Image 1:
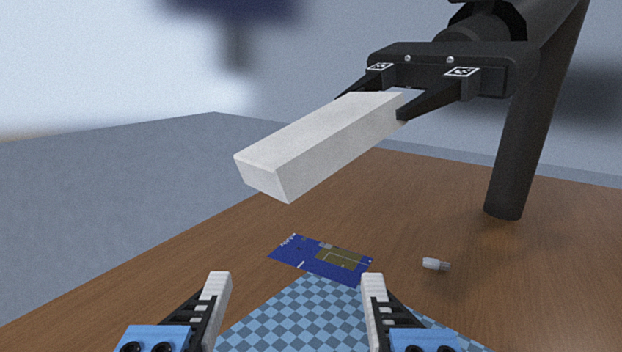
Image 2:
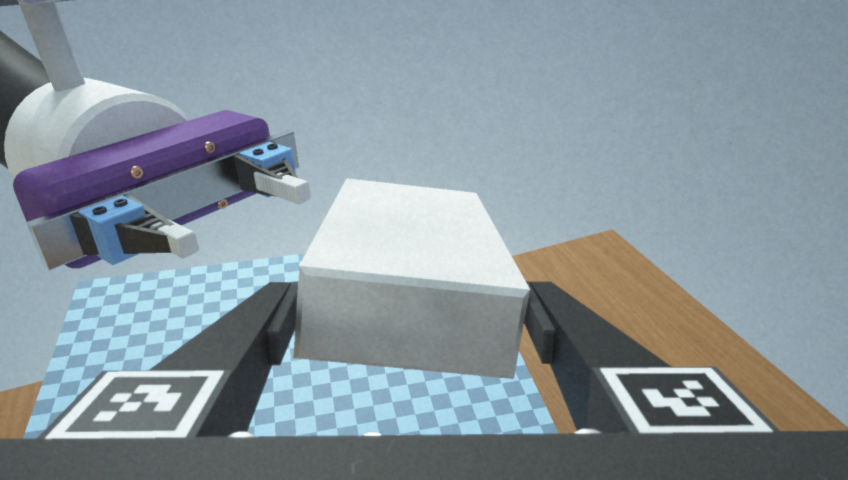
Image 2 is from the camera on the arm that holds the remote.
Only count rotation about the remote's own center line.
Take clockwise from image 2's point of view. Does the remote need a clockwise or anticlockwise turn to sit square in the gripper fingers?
Anticlockwise
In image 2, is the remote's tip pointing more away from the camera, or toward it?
Away
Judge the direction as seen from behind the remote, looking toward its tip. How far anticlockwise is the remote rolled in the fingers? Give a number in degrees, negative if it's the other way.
-6
